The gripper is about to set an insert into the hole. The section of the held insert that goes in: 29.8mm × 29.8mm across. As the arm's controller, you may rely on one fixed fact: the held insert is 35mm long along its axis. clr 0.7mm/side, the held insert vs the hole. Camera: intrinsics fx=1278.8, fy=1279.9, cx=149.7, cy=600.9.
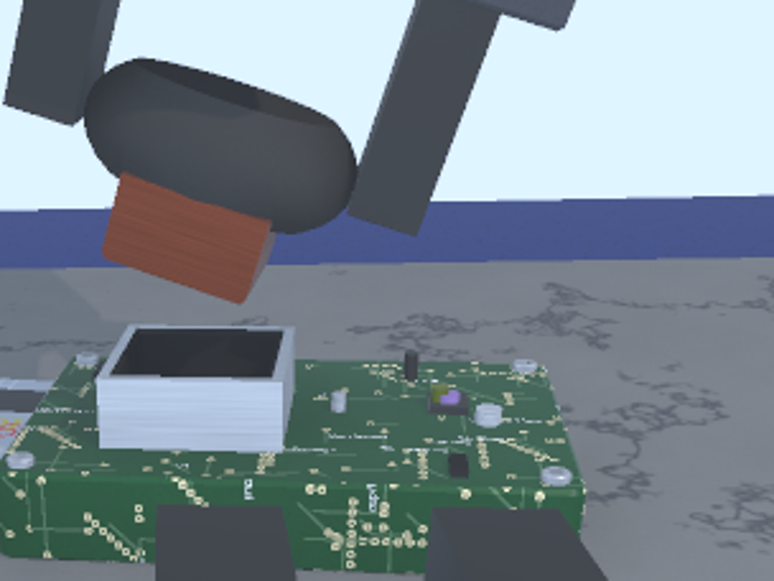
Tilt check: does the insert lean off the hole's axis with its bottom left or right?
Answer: Left

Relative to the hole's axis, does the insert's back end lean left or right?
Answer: Right

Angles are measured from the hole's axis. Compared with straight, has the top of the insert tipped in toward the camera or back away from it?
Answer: It has tipped 4 degrees in toward the camera.

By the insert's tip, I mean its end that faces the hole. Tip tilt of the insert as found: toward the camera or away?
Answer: As found, the tip is tilted 4° away from the camera.

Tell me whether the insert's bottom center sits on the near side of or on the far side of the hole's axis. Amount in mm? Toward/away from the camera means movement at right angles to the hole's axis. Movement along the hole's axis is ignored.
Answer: 0 mm

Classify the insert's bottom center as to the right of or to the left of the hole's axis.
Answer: Left

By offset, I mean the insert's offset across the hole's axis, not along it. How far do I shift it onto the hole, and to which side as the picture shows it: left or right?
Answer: 3 mm to the right

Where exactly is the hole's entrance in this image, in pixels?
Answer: x=200, y=351

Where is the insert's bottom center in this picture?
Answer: x=186, y=264

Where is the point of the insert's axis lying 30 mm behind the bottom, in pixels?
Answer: x=228, y=115

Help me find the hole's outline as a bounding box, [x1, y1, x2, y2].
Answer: [114, 329, 279, 376]

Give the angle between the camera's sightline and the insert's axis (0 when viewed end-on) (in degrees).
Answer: 73°

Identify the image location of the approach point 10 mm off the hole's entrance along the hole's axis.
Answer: x=199, y=304

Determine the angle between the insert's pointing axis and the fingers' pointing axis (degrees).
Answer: 0°

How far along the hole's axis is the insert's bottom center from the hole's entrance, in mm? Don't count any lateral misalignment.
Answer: 18 mm

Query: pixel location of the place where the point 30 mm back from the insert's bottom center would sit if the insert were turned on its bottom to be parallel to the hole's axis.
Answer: x=182, y=108

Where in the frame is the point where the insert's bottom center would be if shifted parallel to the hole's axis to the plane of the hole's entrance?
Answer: x=188, y=351
